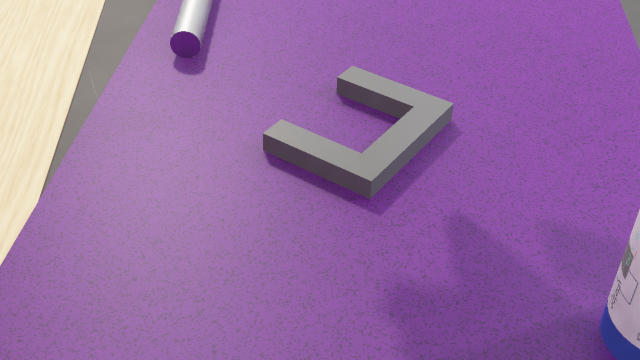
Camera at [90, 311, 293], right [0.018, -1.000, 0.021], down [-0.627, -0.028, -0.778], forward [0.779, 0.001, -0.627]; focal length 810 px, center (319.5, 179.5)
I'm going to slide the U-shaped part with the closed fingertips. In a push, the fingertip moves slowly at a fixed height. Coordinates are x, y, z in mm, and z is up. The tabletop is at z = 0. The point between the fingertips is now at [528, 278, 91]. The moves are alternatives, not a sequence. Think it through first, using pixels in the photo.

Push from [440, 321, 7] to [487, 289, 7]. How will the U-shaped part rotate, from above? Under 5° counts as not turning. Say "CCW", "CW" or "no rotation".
Center of mass: [371, 131]
Path: [302, 185] to [358, 137]
Looking along the push, its line passes 3 mm left of the center of mass.
That leaves almost no lever to turn it.
Answer: no rotation

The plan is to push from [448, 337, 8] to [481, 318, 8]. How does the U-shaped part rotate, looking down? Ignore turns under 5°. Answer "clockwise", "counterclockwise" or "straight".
Center of mass: [371, 131]
Path: [275, 173] to [309, 140]
Looking along the push, its line passes 26 mm left of the center of mass.
Pushing on the left turns it clockwise.
Answer: clockwise

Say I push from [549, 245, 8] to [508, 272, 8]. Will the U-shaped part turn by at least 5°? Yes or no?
Center of mass: [371, 131]
Path: [423, 83] to [385, 116]
The line of the push goes through the center of mass.
That leaves almost no lever to turn it.
Answer: No
